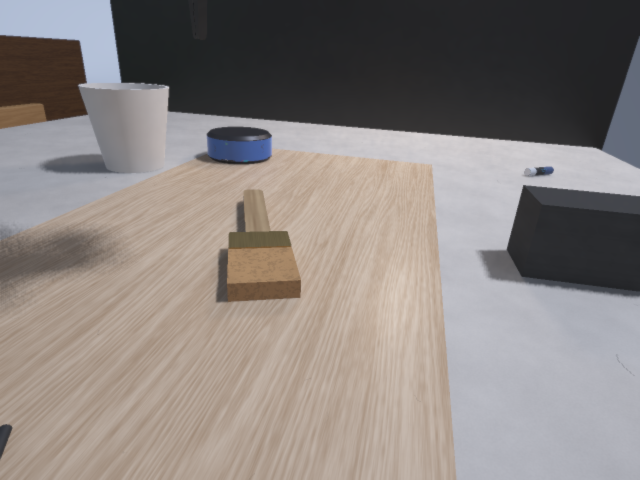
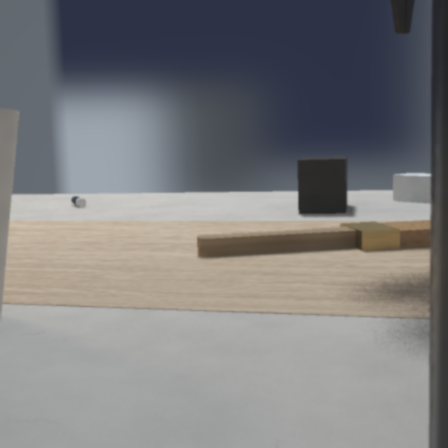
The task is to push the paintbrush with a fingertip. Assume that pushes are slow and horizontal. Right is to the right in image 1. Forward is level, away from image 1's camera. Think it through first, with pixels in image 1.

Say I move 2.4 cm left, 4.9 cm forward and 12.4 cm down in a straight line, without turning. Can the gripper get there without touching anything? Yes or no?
Path of the gripper's tip: (199, 39) to (196, 218)
Height above the table: 13.6 cm to 1.2 cm
Nothing is in the way.
Answer: Yes
